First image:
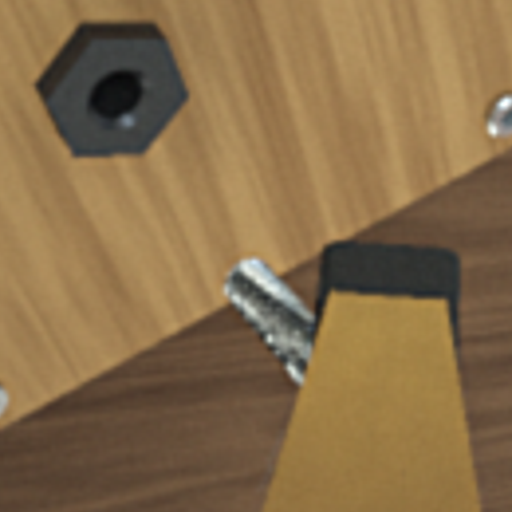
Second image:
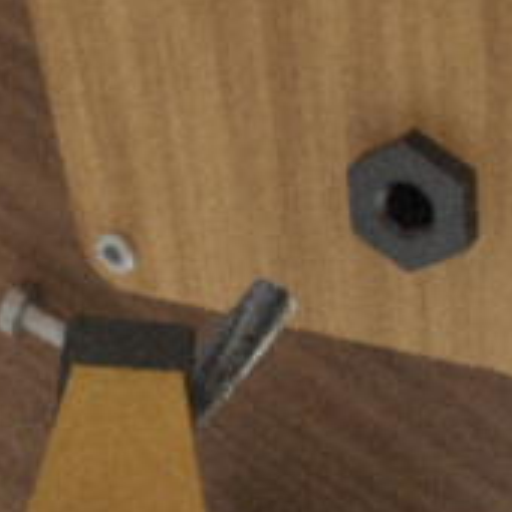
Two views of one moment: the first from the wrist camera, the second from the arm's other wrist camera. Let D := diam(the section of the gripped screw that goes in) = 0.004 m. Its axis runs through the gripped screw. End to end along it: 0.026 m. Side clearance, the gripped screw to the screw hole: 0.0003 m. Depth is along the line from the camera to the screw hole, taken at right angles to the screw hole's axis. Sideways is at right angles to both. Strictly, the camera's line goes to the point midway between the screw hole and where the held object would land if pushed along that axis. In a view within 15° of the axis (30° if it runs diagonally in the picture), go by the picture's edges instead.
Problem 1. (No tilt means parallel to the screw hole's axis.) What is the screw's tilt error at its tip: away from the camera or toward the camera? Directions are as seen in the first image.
The tip is off by 8.7° away from the camera.
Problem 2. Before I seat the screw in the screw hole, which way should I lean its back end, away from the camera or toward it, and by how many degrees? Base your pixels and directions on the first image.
Away from the camera, by 8.7 degrees.
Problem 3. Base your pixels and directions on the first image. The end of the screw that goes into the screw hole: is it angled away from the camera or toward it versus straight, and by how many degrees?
Away from the camera, 8.7°
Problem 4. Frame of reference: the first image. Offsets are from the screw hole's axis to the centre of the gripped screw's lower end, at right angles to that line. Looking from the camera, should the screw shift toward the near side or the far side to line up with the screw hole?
Near side
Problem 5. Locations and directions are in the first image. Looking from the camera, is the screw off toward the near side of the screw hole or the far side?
Far side
